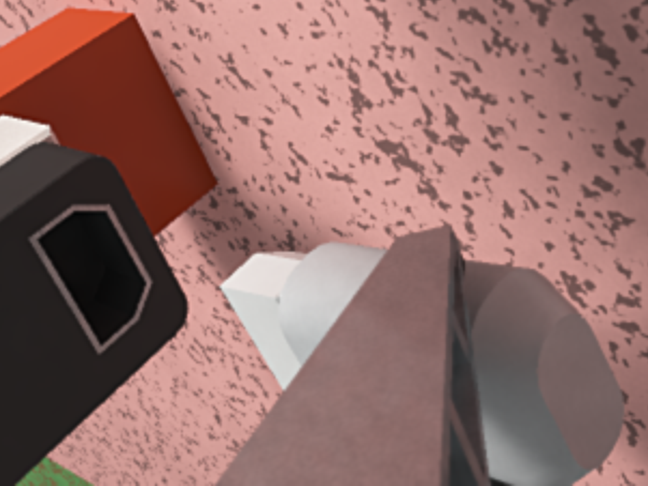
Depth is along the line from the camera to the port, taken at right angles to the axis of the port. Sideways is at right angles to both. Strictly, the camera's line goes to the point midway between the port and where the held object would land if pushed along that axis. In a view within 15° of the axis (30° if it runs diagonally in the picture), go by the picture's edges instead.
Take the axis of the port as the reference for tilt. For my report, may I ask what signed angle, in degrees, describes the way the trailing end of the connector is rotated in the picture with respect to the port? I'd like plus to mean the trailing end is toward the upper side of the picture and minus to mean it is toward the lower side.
+4°

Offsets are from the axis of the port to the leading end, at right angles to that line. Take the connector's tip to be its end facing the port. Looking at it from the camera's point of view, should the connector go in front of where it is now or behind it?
front

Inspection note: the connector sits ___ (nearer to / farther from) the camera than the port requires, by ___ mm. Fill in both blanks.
Farther from, 2.3 mm

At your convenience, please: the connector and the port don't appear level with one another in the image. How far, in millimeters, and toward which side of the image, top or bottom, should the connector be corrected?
Toward the bottom, 2.6 mm

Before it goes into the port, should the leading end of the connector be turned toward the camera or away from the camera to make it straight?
toward

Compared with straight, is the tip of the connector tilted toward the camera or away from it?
The tip is tilted 7° away from the camera.
